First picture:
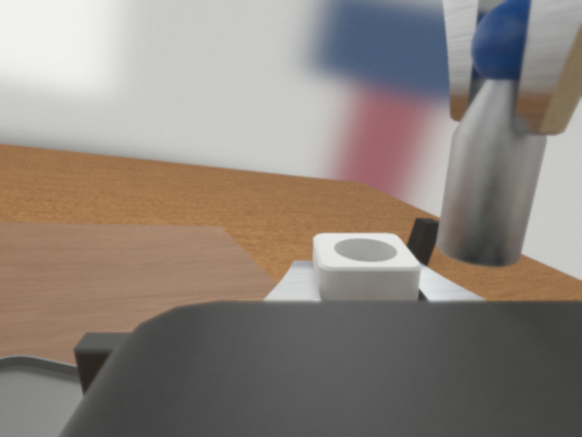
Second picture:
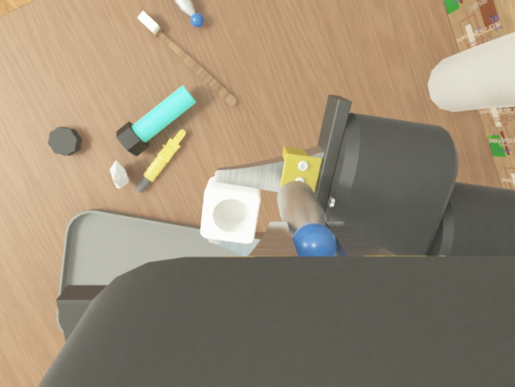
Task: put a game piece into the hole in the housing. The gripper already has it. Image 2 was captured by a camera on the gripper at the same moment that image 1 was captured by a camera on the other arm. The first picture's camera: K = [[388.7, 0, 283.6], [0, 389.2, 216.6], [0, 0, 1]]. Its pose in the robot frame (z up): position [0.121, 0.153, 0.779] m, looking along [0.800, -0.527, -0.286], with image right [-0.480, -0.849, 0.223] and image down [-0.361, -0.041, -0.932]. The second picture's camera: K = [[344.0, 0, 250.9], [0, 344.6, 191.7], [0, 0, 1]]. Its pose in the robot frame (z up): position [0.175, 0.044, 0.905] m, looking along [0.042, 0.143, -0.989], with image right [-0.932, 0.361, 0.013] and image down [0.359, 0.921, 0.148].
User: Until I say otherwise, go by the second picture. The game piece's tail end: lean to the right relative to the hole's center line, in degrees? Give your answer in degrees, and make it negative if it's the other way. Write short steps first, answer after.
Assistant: Leading end at x=295, y=197
30 mm back along its center line: x=307, y=230
If it were straight, that would be at x=304, y=230
The difference has a component of 3.1 px to the right
At about 2.85 px/mm, that's 3.1 / 2.85 = 1.1 mm
Its tail end leans asin(1.1 / 30) = 2° that way, so its leading end points to the left
Answer: +2
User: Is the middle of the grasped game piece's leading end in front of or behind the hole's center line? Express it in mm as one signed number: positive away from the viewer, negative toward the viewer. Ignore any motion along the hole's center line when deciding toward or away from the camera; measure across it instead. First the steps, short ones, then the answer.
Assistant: The second picture: leading end at x=295, y=197, hole at x=231, y=216
The first picture: leading end at x=476, y=251, hole at x=365, y=249
Let g be the gap along the axis, d the offset away from the second picture's camera, and s the offset to the right in the second picture
s ≈ 29.4 mm
In the second picture it looks -11.9 mm out along the axis: 0.43 g + 0.88 d - 0.19 s = -11.9
In the first picture it looks 1.5 mm out along the axis: 0.93 g - 0.15 d - 0.34 s = 1.5
Solving: g = 10.4 mm, d = -12.2 mm
Answer: -12.2
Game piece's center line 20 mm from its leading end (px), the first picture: x=493, y=158
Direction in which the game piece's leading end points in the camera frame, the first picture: [-0.01, 0.94, 0.34]
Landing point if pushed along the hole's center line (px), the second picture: x=292, y=189
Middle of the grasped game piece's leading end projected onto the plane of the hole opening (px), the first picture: x=469, y=294
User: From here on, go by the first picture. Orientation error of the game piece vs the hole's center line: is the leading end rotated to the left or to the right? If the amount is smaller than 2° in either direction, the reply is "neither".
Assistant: neither
